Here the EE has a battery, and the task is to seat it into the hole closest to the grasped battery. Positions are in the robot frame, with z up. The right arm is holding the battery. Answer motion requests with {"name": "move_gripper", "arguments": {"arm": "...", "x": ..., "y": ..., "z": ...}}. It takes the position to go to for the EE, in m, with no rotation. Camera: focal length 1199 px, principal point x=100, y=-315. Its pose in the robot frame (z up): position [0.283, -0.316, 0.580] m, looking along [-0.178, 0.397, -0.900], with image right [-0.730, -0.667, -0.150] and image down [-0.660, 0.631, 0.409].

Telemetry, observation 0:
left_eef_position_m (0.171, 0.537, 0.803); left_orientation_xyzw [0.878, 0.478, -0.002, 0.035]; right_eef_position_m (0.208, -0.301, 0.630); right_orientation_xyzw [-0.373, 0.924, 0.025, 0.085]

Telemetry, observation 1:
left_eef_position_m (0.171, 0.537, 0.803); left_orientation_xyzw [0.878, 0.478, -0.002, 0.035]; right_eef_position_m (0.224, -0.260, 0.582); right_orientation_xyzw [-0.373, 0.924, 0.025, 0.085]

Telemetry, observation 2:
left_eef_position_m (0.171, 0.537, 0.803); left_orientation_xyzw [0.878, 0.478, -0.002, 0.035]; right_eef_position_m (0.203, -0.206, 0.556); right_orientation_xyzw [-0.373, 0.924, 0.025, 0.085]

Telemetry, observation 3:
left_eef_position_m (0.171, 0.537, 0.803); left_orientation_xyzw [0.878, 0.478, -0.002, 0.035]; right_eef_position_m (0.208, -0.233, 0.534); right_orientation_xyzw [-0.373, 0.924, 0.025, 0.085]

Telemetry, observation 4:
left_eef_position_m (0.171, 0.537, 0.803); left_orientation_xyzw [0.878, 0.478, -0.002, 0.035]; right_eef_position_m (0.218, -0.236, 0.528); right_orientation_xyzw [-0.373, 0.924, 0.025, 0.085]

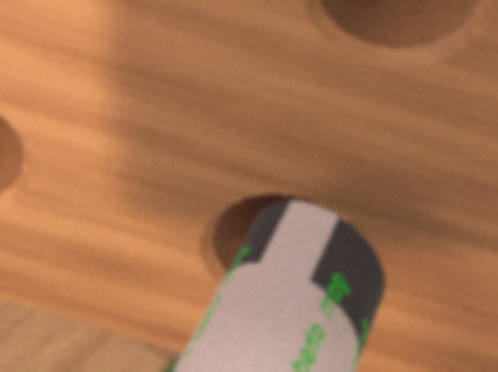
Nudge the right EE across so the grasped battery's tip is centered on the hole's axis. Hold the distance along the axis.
{"name": "move_gripper", "arguments": {"arm": "right", "x": 0.213, "y": -0.226, "z": 0.528}}
